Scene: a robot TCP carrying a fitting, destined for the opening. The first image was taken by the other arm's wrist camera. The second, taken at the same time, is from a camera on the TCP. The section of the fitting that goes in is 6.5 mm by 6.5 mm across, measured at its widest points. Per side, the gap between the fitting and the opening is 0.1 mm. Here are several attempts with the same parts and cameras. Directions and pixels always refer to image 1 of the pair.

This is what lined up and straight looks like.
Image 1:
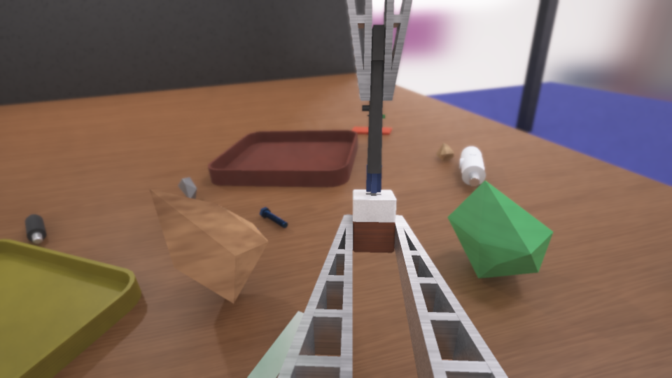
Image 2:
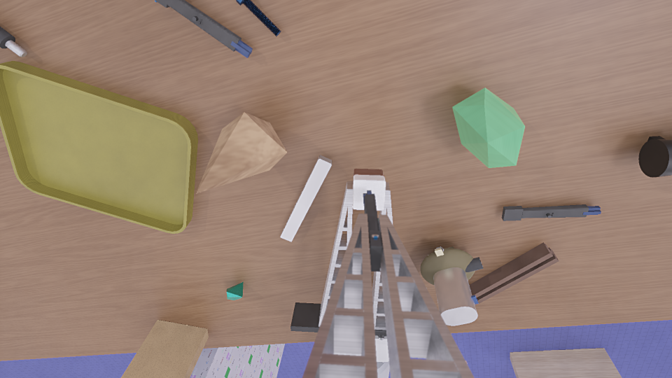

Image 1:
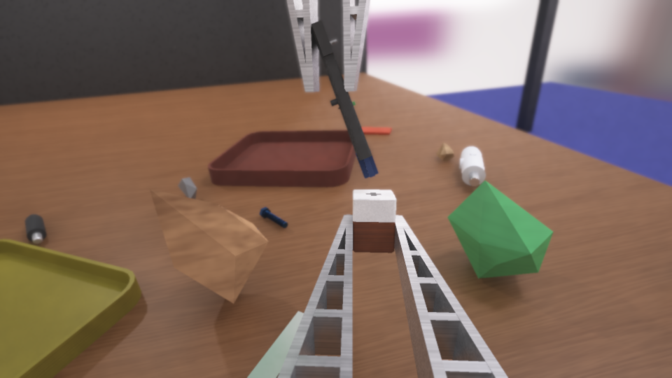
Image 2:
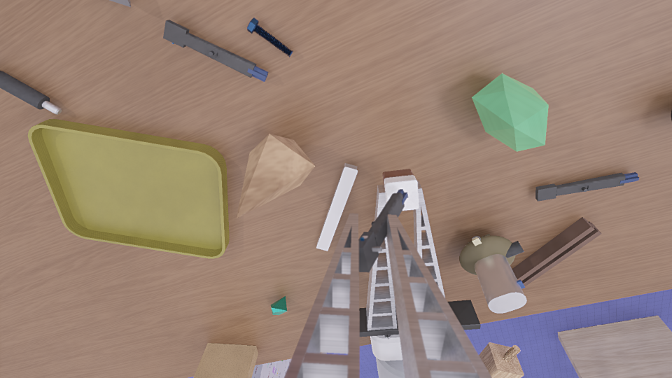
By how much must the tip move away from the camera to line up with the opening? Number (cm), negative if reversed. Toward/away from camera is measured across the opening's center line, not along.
-0.42
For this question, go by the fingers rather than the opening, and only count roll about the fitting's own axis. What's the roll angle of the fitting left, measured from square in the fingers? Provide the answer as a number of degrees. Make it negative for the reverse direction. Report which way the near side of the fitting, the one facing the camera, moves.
-16
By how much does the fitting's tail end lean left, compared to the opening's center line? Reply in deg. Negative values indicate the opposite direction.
+21
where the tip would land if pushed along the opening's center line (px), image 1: (371, 191)
